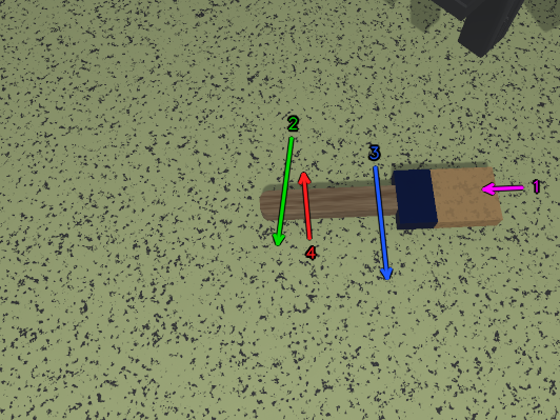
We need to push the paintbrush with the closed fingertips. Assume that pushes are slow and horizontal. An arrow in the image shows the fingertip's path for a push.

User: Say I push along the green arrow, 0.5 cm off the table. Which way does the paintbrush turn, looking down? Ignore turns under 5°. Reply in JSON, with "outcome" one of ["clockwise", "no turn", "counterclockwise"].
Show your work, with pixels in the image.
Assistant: The push goes from [291, 138] to [277, 243].
In the image, it goes mostly down.
The center of mass is at [397, 200].
The push's line passes left of the center of mass.
Pushing down, left of the center of mass, turns it counterclockwise.
Answer: {"outcome": "counterclockwise"}
